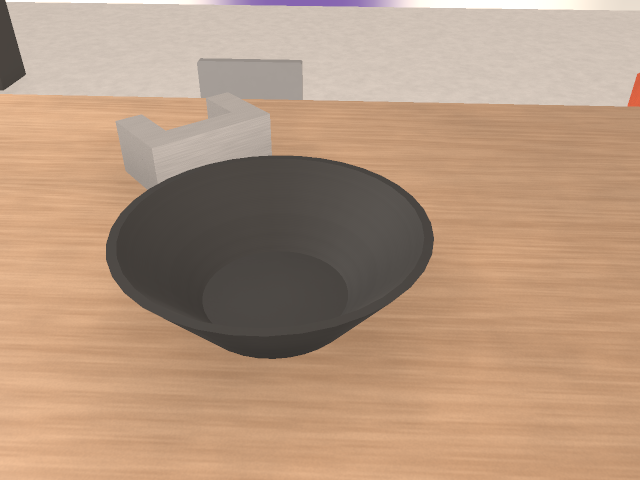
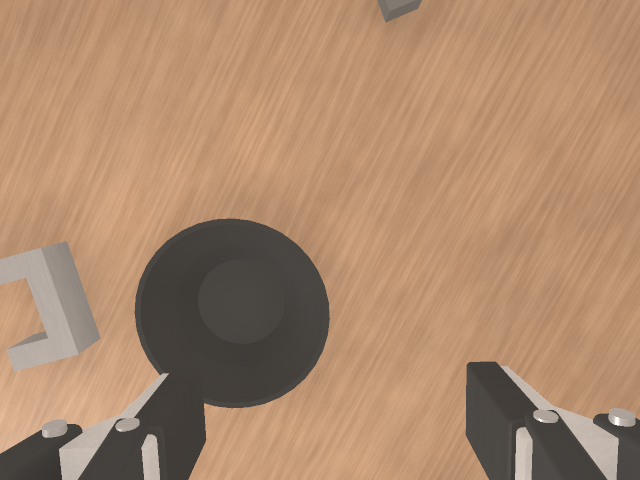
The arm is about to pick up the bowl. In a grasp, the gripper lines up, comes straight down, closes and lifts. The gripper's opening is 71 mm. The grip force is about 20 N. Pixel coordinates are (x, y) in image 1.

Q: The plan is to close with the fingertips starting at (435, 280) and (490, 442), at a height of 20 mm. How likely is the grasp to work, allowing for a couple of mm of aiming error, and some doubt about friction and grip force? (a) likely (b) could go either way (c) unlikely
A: c

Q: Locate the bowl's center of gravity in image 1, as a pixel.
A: (274, 269)
